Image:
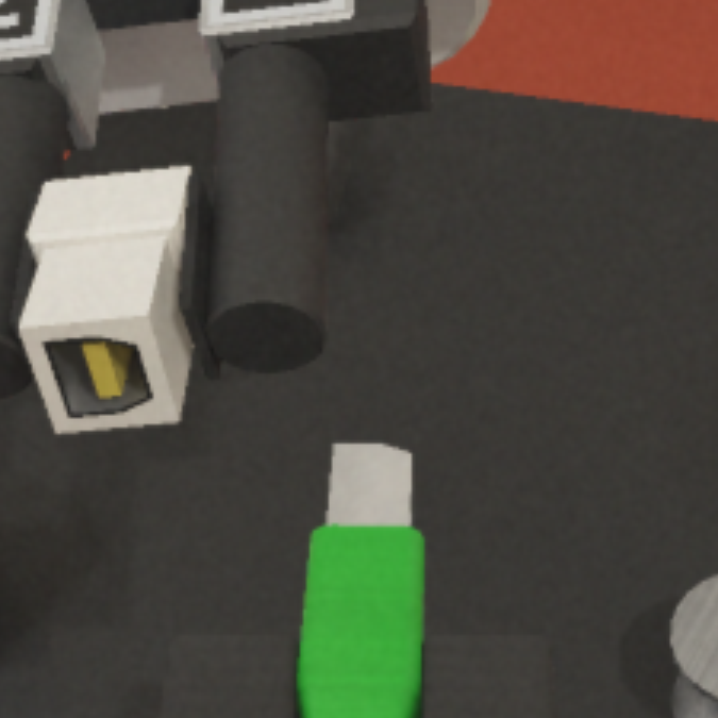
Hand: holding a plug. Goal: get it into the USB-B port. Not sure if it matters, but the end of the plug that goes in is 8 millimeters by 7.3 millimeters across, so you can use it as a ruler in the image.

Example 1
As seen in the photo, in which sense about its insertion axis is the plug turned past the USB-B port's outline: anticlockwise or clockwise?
clockwise
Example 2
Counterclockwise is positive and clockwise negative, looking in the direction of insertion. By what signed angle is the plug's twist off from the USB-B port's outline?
-7°
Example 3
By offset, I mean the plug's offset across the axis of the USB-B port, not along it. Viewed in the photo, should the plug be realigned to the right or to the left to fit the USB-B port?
Left
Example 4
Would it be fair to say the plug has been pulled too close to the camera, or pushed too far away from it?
pushed
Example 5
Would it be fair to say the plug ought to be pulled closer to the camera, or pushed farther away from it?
pulled
